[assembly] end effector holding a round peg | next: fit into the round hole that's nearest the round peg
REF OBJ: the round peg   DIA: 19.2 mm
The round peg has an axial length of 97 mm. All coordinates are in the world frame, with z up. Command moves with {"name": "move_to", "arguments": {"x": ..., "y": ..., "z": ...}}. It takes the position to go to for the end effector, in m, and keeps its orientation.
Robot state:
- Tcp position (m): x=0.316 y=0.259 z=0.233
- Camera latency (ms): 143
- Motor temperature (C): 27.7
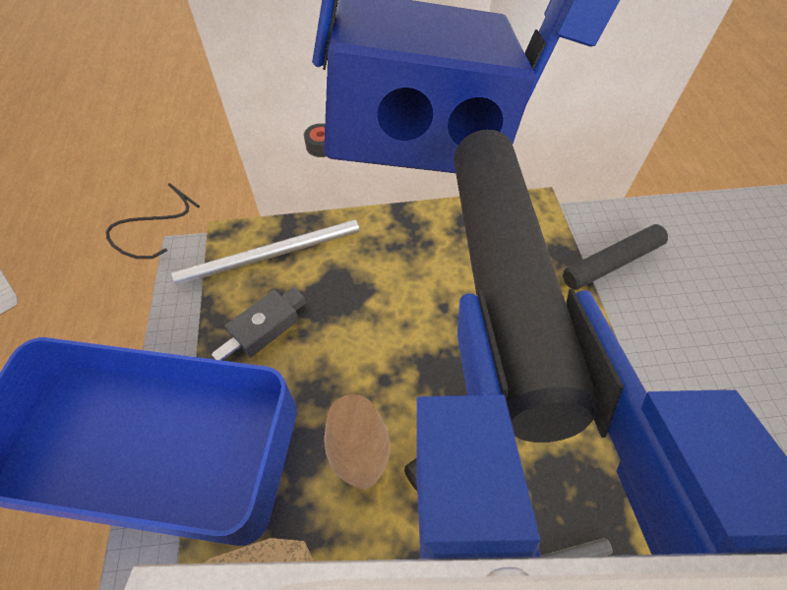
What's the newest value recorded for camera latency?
143 ms

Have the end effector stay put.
{"name": "move_to", "arguments": {"x": 0.316, "y": 0.259, "z": 0.233}}
